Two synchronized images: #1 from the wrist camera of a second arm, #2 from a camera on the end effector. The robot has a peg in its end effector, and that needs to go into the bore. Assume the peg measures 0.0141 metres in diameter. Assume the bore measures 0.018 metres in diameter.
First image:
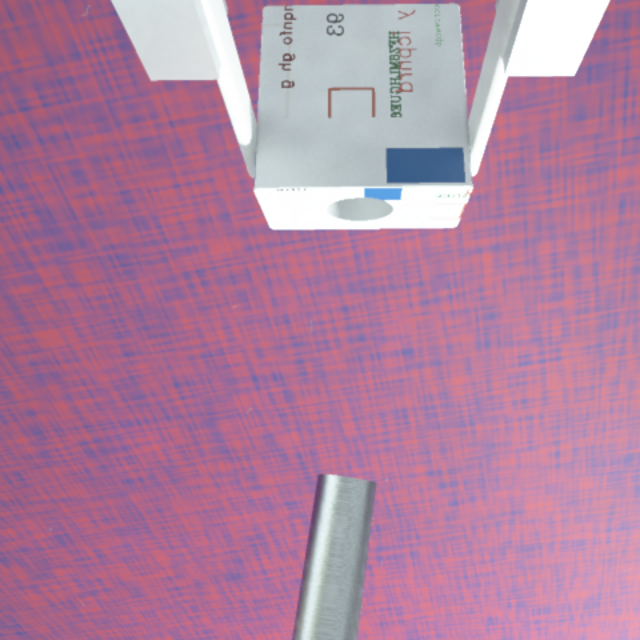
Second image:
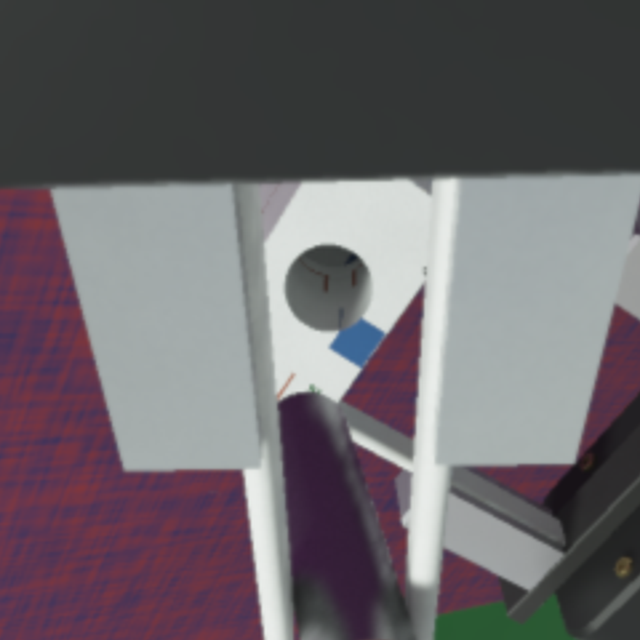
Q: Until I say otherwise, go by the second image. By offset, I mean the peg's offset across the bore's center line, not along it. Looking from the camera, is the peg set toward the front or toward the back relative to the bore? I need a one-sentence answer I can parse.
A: It is set toward the front.
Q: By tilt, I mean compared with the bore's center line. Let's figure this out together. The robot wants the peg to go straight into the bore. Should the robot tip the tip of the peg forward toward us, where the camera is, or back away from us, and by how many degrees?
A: Forward toward us, 5 degrees.
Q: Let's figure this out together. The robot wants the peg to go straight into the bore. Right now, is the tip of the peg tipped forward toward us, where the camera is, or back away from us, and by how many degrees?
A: Back away from us, 5 degrees.
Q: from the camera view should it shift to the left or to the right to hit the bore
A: to the right
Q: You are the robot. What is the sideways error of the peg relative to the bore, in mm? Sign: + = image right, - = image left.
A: -2 mm
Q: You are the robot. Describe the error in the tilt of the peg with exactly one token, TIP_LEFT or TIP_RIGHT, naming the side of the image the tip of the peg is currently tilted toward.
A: TIP_LEFT
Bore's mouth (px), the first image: (360, 210)
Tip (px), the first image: (347, 478)
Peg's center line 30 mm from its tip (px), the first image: (326, 625)
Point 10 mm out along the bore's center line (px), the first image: (360, 246)
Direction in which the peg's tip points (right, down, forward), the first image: [0.14, -0.90, 0.40]
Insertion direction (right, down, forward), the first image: [-0.01, -0.95, 0.32]
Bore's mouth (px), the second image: (328, 289)
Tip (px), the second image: (304, 433)
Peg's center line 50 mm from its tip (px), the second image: (347, 603)
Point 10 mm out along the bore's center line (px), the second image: (326, 311)
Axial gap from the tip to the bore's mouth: 66 mm
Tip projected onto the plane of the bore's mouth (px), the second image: (320, 262)
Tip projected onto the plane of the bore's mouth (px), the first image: (346, 215)
